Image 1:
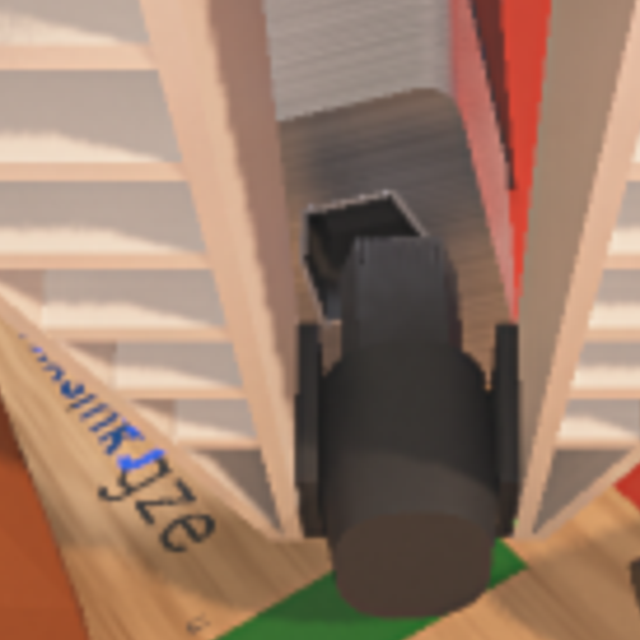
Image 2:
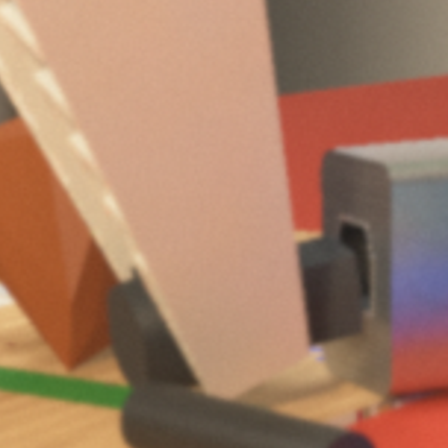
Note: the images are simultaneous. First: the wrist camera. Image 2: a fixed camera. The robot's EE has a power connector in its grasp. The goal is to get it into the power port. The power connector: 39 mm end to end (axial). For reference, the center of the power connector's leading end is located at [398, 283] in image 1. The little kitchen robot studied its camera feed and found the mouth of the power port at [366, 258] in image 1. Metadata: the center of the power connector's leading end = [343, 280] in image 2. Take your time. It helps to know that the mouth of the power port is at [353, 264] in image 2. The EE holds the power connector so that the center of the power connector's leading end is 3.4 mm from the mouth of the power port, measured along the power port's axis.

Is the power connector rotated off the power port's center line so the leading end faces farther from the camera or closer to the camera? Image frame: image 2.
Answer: Closer
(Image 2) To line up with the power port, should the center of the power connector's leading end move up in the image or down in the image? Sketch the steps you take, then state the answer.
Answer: Leading end at [343, 280], power port at [353, 264]
Gap along the axis ≈ 3.4 mm
Pushed straight in, it lands at [362, 278]
Its miss has a component of 14.5 px down in the image
Scale that way ≈ 6.07 px/mm
Offset = 14.5 / 6.07 = 2.4 mm
=> Up
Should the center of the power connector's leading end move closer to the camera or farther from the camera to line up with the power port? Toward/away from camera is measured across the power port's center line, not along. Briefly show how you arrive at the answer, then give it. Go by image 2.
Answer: Image 2: leading end at [343, 280], power port at [353, 264]
Image 1: leading end at [398, 283], power port at [366, 258]
Let g be the gap along the axis, d the offset away from image 2's camera, and s the offset downward in image 2
s ≈ 2.4 mm
In image 2 it looks 1.8 mm out along the axis: 0.9 g + 0.43 d = 1.8
In image 1 it looks 3.6 mm across the axis (right is positive): -0.88 d + 0.47 s = 3.6
Solving: g = 3.3 mm, d = -2.8 mm
=> Farther
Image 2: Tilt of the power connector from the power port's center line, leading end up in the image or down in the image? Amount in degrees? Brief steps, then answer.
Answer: Leading end at [343, 280]
30 mm back along its center line: [177, 327]
If it were straight, that would be at [174, 298]
The difference has a component of 28.5 px down in the image
At about 6.24 px/mm, that's 28.5 / 6.24 = 4.6 mm
Its back end leans asin(4.6 / 30) = 9° that way, so its leading end points up in the image
=> 9 degrees up
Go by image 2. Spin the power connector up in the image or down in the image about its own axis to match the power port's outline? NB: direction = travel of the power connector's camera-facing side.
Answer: Up
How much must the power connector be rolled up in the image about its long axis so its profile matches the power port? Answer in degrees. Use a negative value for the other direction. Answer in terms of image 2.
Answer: 14
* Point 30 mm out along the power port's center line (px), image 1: [360, 434]
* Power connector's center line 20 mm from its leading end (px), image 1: [405, 420]
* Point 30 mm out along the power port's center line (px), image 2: [186, 282]
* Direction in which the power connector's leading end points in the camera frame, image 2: [0.92, -0.30, 0.27]
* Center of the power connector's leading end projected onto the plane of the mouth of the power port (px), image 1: [398, 265]
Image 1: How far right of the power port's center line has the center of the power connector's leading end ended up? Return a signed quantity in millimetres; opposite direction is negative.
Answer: 3.6
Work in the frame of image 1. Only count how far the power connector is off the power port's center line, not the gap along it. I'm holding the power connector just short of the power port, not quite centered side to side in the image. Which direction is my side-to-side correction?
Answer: Leftward.
